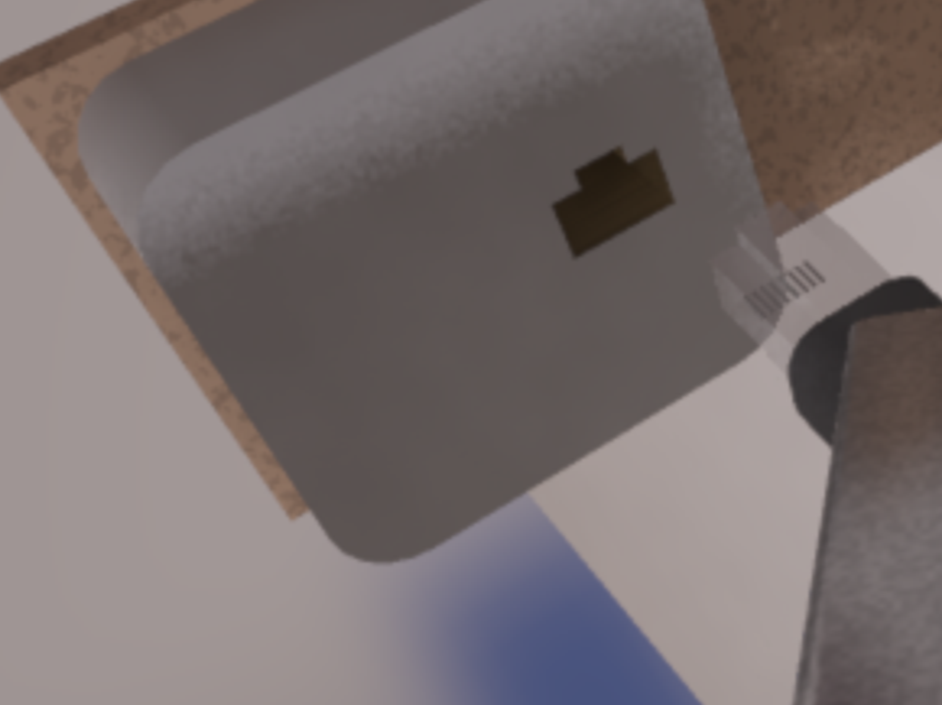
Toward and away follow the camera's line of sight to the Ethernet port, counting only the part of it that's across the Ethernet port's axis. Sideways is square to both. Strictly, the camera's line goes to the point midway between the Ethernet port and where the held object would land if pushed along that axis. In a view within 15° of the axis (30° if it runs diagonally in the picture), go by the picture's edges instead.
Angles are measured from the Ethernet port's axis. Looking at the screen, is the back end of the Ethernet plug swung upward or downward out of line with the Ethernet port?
downward
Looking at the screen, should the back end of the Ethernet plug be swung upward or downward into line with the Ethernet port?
upward
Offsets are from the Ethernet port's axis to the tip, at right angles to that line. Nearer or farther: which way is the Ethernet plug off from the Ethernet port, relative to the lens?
Farther
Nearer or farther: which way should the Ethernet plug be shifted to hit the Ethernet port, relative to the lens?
Nearer
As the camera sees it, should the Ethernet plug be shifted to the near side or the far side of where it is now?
the near side
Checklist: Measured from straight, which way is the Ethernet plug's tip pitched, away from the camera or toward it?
The tip is pitched 8° toward the camera.
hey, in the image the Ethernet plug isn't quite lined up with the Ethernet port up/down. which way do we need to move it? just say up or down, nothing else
down
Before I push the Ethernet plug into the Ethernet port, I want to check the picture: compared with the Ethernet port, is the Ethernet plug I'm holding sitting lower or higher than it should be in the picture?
higher
